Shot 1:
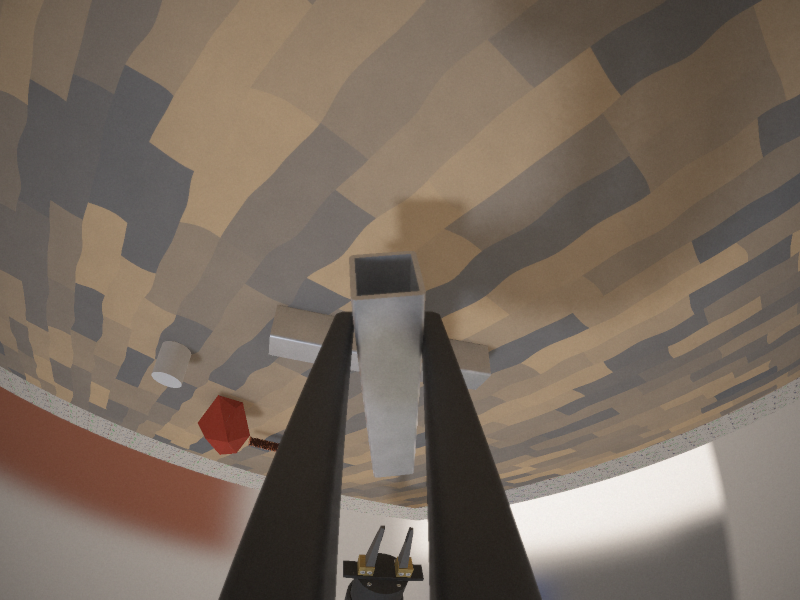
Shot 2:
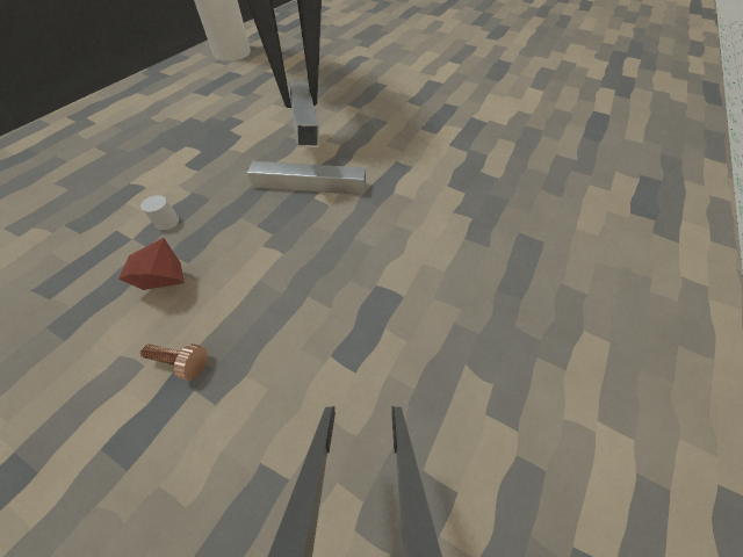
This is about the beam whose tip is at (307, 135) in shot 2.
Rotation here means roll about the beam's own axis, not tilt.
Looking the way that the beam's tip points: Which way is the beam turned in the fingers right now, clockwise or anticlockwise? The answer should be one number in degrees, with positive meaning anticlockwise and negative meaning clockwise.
7
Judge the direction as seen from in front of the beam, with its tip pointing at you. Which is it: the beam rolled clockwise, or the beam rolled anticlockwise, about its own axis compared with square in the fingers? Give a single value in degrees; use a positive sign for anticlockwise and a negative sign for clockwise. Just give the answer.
-7
